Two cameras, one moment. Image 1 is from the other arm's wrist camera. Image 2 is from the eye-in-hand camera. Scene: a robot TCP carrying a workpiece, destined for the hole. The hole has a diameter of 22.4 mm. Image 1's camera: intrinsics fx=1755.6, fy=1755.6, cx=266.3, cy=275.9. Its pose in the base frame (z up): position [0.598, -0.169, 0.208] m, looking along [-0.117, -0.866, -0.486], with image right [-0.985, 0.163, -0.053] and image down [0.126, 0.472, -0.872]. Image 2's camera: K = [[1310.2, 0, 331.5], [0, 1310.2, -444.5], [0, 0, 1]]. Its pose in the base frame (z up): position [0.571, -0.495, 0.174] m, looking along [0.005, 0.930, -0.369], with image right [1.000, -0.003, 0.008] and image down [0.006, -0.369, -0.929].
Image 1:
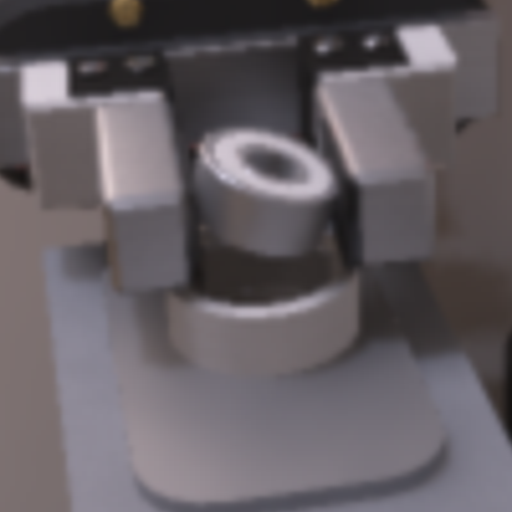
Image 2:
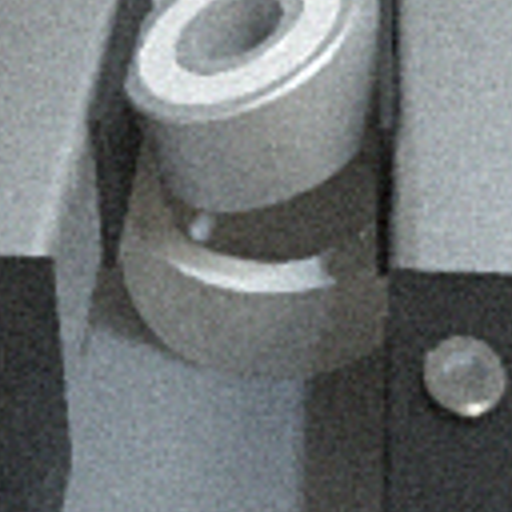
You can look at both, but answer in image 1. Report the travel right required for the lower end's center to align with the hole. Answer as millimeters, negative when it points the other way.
+0.2

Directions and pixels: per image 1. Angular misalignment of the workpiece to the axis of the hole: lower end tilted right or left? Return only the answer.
left

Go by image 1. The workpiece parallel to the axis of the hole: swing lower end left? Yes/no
no

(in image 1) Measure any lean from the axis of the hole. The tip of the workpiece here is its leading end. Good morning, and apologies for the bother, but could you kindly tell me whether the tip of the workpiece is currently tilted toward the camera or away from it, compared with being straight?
Away

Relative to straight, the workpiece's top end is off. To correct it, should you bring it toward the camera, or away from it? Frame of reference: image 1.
away

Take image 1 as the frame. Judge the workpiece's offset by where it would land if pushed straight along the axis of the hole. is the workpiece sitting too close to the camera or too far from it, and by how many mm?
too far from the camera, 2.9 mm

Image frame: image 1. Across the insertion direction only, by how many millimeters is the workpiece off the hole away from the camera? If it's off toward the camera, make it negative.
+2.9 mm
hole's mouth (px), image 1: [260, 267]
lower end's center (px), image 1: [255, 216]
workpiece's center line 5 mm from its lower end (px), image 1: [264, 188]
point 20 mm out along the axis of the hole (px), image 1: [252, 149]
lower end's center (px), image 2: [273, 111]
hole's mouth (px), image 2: [277, 149]
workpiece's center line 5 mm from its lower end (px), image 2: [254, 66]
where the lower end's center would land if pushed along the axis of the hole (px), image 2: [274, 175]
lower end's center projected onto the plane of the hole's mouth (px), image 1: [258, 258]

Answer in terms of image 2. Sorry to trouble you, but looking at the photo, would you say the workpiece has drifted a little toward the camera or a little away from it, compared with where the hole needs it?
toward

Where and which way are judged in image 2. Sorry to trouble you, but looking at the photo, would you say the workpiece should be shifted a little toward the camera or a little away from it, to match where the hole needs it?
away
